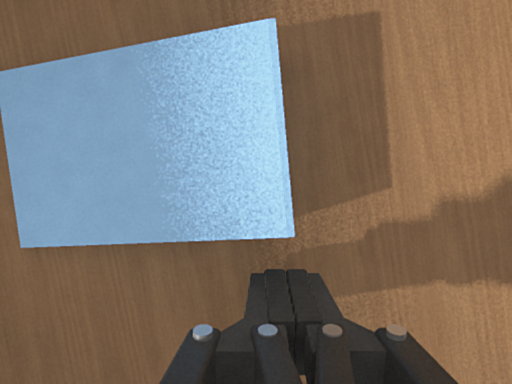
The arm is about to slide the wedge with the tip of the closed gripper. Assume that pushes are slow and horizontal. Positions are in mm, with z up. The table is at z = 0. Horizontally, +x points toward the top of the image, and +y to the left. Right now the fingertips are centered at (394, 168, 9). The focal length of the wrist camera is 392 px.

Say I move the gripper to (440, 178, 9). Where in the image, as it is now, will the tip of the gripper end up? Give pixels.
(254, 152)

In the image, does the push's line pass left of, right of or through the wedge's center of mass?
Right of it

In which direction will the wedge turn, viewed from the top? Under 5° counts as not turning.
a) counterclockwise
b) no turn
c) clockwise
a
